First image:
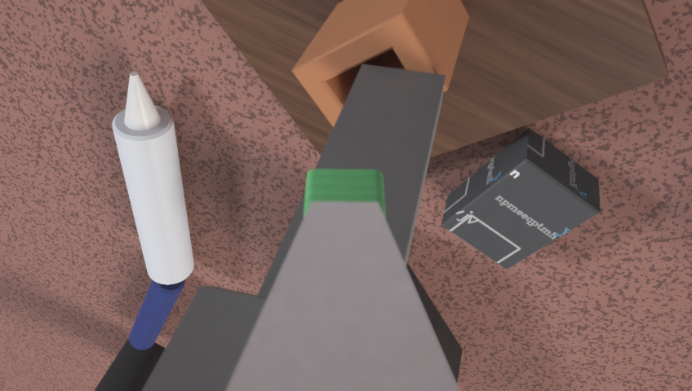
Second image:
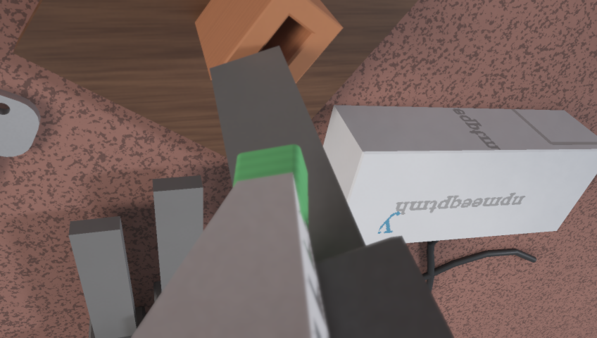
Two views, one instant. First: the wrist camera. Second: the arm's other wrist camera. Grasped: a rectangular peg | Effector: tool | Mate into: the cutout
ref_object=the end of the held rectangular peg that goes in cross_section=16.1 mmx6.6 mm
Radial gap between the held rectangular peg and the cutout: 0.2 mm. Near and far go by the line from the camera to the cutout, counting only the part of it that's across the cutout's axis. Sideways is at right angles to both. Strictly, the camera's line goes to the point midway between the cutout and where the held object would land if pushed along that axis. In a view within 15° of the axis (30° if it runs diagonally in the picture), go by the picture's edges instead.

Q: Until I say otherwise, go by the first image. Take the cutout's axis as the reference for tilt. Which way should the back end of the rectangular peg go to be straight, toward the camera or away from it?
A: Away from the camera, by 2°.
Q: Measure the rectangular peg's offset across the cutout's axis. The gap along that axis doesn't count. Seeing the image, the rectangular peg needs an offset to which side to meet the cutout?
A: The left
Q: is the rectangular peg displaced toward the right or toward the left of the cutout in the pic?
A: toward the right
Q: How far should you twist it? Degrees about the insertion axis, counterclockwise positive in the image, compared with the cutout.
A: +35
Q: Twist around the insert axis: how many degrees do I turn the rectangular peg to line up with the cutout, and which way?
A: 35°, counterclockwise
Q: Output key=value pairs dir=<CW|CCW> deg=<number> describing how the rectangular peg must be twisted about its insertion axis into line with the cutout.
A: dir=CCW deg=35
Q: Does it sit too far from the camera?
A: No.
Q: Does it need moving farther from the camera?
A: Yes.
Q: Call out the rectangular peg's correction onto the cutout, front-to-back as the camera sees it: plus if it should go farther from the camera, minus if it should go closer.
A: +3.0 mm
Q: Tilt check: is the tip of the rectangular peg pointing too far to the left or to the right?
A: left
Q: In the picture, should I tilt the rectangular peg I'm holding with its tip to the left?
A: No
